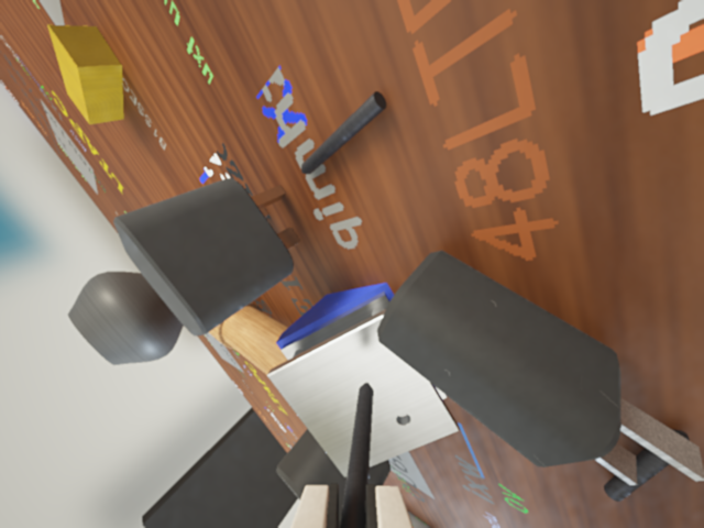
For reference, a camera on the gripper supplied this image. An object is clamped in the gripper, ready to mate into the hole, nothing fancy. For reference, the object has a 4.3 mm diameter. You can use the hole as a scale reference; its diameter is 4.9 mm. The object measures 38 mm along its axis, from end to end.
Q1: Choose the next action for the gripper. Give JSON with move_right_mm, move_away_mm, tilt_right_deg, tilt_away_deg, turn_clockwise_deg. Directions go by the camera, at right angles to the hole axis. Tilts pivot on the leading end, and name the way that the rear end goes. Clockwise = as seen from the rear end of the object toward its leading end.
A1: {"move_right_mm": 10.3, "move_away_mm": 23.0, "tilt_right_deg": 5, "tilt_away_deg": -2, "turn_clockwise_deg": 0}

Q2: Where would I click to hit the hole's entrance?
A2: [403, 419]

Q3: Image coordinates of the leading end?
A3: [366, 384]

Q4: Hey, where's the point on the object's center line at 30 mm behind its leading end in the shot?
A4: [354, 506]

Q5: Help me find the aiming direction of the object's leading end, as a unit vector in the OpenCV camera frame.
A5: [0.12, -0.28, 0.95]

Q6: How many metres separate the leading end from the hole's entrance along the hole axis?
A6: 0.0099 m

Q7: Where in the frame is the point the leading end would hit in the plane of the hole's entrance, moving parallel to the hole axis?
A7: [366, 363]

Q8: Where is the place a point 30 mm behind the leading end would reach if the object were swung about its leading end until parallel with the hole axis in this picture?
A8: [367, 502]

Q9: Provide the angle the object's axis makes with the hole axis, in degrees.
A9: 5 degrees
